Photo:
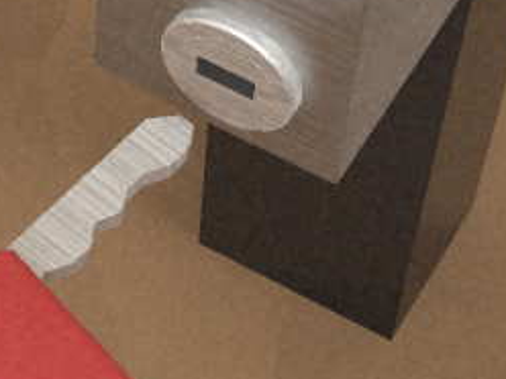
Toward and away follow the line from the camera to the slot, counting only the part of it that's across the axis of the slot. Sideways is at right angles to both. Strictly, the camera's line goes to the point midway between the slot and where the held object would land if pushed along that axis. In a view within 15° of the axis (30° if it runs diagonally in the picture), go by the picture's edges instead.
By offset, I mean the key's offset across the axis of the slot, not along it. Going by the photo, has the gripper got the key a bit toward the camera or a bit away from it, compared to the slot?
A bit toward the camera, 2 mm.
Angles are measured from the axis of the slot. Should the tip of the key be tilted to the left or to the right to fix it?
The tip should be tilted to the left.
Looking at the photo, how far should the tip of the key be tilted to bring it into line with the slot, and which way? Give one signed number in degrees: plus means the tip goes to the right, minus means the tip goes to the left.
-9°
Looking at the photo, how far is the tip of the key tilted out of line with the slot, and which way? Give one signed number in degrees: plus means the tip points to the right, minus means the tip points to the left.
9°
